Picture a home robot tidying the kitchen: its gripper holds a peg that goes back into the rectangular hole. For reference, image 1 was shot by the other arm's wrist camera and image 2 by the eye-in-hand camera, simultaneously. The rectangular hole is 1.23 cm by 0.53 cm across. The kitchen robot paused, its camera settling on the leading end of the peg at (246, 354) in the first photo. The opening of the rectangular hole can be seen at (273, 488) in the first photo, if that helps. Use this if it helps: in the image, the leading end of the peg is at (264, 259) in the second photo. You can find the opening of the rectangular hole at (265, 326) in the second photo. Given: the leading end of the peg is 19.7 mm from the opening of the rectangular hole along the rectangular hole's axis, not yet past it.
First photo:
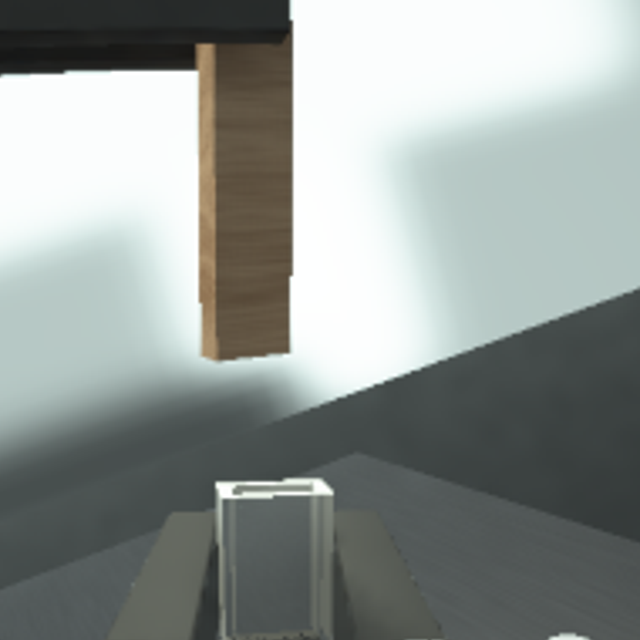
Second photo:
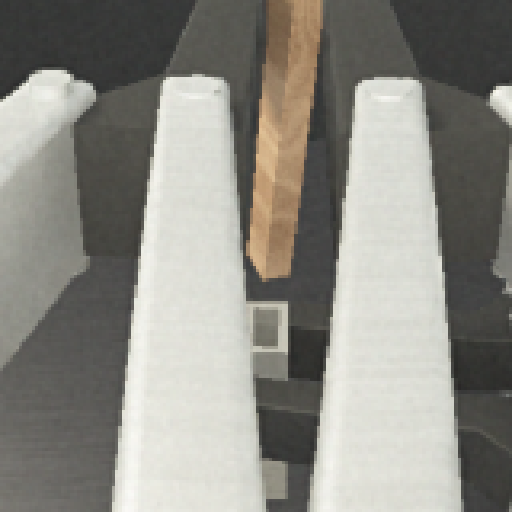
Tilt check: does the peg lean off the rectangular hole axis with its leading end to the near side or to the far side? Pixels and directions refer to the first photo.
Far side
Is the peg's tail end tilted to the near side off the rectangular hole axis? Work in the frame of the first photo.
Yes
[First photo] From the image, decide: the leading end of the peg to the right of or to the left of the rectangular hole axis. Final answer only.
Left
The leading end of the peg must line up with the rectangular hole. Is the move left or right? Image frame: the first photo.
Right
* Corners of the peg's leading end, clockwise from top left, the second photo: (241, 242), (266, 239), (289, 275), (263, 279)
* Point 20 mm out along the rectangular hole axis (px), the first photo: (271, 352)
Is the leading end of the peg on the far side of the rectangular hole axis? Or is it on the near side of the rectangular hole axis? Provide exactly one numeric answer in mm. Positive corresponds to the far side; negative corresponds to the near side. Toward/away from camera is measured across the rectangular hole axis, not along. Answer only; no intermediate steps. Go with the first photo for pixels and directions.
-0.5
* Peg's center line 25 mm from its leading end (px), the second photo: (277, 143)
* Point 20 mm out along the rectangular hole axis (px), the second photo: (265, 246)
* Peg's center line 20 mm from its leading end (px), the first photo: (245, 214)
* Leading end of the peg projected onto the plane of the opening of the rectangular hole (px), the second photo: (265, 338)
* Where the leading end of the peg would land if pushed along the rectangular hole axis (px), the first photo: (248, 489)
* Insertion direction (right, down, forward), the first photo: [0.01, 0.98, 0.18]
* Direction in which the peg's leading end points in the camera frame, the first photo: [0.00, 0.96, 0.27]
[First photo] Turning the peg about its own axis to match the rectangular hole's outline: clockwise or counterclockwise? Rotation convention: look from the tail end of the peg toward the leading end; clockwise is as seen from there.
Clockwise
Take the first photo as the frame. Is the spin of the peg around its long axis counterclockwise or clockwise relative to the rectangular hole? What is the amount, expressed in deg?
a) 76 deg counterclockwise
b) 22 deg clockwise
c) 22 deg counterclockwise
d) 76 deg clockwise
c
